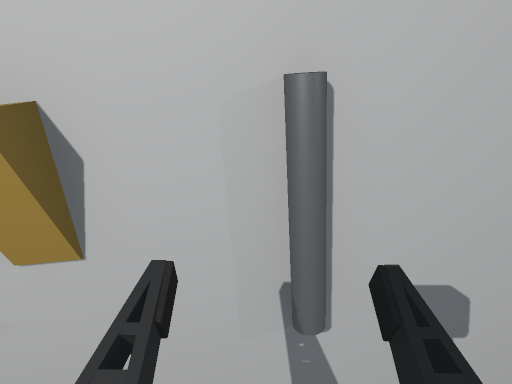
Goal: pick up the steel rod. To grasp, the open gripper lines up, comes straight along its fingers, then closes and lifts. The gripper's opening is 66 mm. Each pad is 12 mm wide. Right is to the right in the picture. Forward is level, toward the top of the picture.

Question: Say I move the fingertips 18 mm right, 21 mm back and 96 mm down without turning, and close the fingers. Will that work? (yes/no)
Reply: yes

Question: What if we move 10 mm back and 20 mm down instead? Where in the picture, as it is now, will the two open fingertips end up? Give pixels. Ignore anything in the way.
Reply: (188, 264) and (353, 267)

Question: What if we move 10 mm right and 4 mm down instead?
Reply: (206, 264) and (396, 268)
